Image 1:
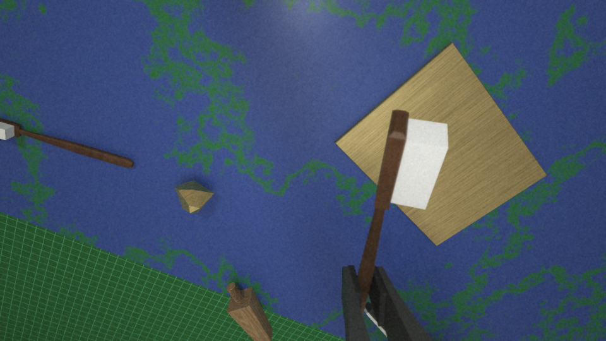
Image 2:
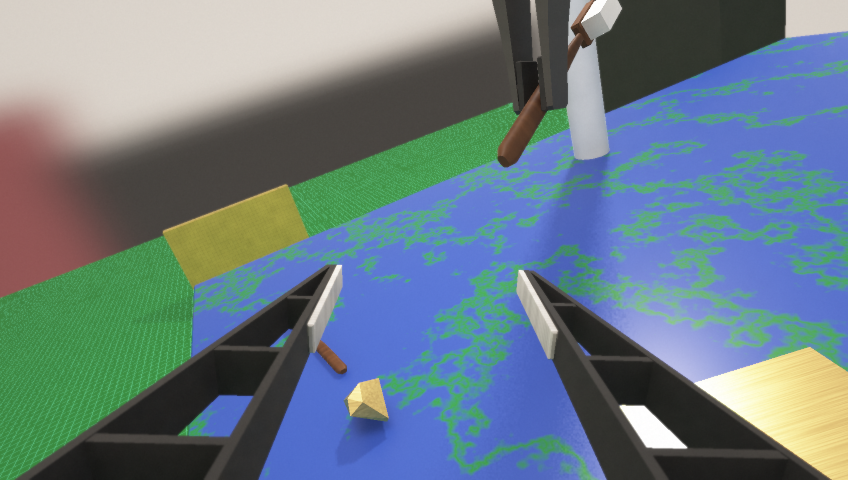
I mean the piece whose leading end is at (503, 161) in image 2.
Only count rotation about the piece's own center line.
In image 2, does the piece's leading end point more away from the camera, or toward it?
Toward
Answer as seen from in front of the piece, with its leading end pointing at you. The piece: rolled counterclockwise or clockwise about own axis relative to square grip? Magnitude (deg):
15.9° counterclockwise
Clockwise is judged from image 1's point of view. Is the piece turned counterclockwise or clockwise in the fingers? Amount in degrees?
15.9° clockwise
